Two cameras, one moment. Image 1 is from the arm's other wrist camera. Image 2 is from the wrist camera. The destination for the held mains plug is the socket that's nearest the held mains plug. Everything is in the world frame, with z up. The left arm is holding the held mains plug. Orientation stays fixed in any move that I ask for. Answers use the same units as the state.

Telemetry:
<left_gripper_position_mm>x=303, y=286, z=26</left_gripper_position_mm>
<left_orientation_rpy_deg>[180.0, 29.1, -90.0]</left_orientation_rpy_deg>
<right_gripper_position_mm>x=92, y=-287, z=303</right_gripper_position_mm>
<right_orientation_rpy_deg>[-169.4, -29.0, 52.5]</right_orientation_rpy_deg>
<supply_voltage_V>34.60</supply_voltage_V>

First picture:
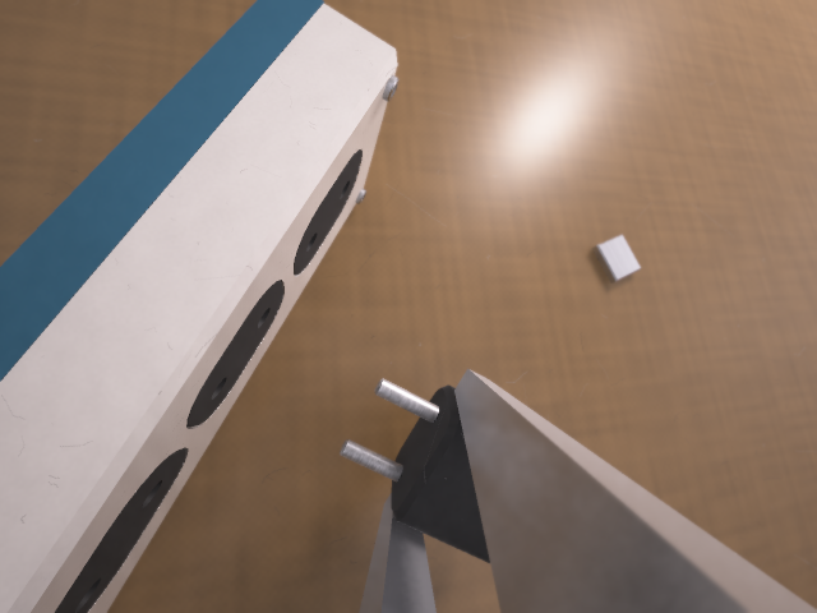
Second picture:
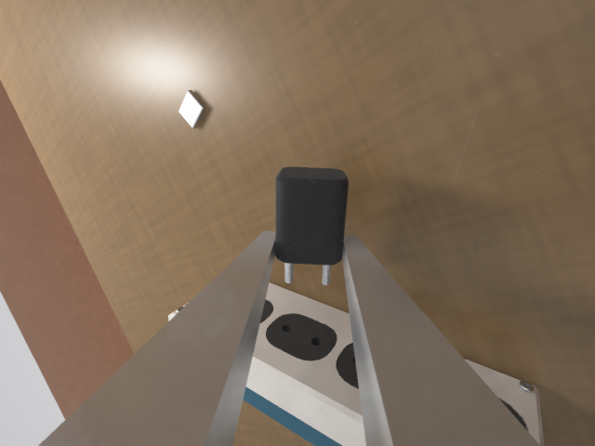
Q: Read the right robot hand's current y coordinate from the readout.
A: -287 mm
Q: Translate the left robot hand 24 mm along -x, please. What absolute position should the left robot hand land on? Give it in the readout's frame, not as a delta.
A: x=279, y=286, z=26
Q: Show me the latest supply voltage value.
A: 34.60 V
